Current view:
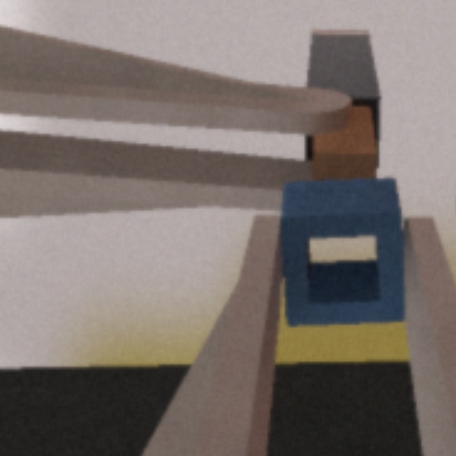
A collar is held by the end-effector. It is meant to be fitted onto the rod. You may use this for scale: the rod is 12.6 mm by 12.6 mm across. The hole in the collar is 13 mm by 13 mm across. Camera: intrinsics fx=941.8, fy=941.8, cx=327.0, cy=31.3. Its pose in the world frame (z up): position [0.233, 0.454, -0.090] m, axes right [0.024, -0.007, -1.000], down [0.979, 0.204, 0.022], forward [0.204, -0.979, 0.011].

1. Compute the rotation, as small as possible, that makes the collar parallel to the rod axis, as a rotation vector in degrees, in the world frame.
[0, 0, 3]
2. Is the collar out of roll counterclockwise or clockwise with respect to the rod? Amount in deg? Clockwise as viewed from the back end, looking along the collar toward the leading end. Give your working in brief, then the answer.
Across its leading end, its midline runs from (286, 232) to (397, 228)
Matched to the rod, that would run from (286, 229) to (397, 231)
So it's rolled about 4° counterclockwise
Answer: Counterclockwise, 4 degrees
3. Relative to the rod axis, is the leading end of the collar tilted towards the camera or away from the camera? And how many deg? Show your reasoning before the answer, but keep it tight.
If it were straight, the collar would be seen about 24° from end-on
It's seen about 27° from end-on
Its back end leans 27 - 24 = 3° away from the camera, so its leading end points towards the camera
Answer: Towards, 3 degrees
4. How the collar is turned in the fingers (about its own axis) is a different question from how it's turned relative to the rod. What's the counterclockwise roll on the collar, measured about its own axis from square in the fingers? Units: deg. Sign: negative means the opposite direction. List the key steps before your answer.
Across its leading end, its midline runs from (286, 232) to (397, 228)
Square in the fingers, that would run from (286, 229) to (397, 231)
So it's rolled about 4° counterclockwise
Answer: 4
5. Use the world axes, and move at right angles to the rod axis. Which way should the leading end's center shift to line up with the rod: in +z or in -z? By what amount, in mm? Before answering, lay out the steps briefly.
Move right ≈ 0.7 mm, along [-0.01, 0.00, -1.00]
Move away from the camera ≈ -9.1 mm, along [1.00, 0.00, -0.01]
z: 0.7 × -1.0 + -9.1 × -0.01 = -0.6 mm
Answer: -z, 0.6 mm
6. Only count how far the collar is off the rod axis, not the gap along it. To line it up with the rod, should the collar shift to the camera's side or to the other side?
the camera's side
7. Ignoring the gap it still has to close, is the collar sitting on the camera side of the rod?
No
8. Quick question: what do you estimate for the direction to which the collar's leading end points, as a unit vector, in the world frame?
[-0.05, -1.00, 0.00]
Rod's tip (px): (344, 183)
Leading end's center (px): (342, 230)
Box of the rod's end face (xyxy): [312, 152, 377, 213]
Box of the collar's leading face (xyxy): [283, 176, 399, 282]
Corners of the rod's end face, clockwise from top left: (312, 152), (377, 153), (375, 213), (312, 212)
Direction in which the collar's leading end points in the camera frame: [0.00, -0.25, 0.97]
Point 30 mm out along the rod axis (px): (346, 248)
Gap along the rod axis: 2.0 mm
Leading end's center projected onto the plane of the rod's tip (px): (342, 226)
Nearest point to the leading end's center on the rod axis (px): (344, 187)
